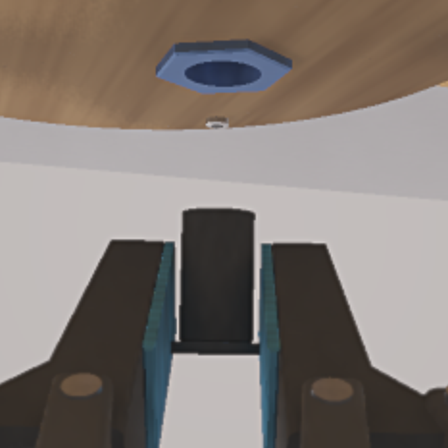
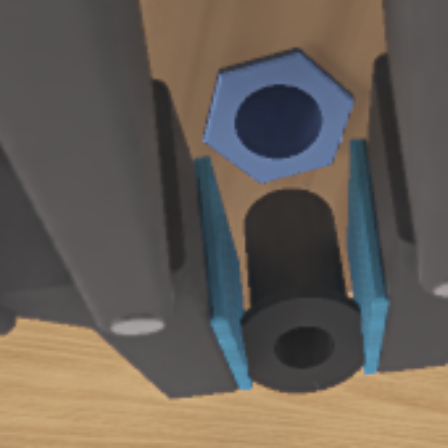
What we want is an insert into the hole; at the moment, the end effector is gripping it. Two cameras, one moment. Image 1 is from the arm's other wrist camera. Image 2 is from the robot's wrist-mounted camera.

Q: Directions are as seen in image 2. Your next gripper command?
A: It's lined up and straight, so push it straight in.

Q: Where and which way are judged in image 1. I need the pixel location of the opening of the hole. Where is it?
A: (222, 74)

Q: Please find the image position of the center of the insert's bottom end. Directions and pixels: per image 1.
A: (218, 213)

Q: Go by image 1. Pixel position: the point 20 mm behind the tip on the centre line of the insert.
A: (216, 332)

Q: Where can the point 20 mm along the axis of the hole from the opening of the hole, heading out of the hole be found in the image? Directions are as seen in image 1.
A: (221, 187)

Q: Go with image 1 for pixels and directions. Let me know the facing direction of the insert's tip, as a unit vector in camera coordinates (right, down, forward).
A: [0.02, -0.99, 0.14]

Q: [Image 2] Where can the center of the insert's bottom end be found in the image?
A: (289, 224)

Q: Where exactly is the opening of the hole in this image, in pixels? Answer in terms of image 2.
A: (278, 122)

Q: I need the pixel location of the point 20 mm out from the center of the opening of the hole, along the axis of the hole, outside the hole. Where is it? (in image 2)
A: (289, 204)

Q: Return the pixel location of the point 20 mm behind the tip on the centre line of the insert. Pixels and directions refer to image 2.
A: (301, 327)

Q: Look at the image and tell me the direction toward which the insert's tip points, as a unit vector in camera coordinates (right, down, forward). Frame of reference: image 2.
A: [-0.11, -0.71, 0.69]

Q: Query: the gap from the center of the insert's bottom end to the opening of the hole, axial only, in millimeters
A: 24.4 mm

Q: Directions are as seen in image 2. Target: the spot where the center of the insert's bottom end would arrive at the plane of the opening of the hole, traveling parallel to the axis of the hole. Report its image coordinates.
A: (275, 123)

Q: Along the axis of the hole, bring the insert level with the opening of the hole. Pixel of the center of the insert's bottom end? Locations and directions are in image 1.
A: (220, 74)

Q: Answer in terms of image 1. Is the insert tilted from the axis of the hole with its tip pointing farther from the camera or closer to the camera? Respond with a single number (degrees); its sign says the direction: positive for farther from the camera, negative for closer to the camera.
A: 0
